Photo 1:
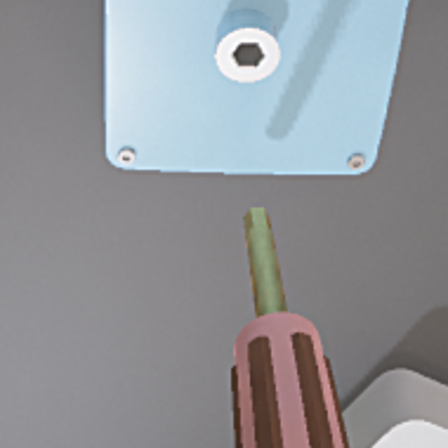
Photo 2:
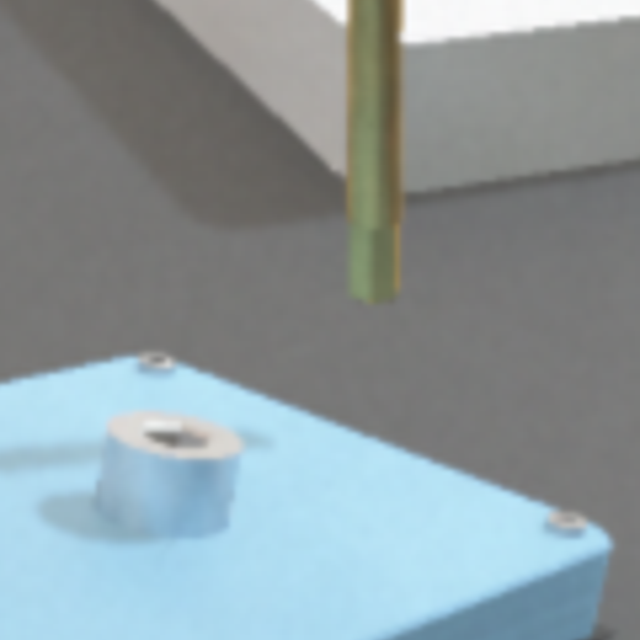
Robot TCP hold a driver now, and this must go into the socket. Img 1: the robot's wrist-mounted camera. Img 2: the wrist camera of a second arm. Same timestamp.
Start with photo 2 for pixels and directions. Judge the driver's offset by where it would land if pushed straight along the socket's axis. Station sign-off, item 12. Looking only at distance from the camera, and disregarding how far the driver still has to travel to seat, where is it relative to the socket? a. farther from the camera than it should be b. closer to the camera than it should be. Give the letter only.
a
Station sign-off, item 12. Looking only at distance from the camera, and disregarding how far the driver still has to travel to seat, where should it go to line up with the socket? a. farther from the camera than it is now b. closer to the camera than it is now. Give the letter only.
b
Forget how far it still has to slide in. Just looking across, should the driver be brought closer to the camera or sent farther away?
closer
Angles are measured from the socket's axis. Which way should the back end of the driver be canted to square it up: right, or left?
It should be canted right.
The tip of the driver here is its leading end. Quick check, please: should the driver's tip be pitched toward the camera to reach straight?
Yes
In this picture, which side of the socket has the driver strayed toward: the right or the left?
It has strayed toward the right.
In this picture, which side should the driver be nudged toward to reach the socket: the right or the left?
It should be nudged toward the left.
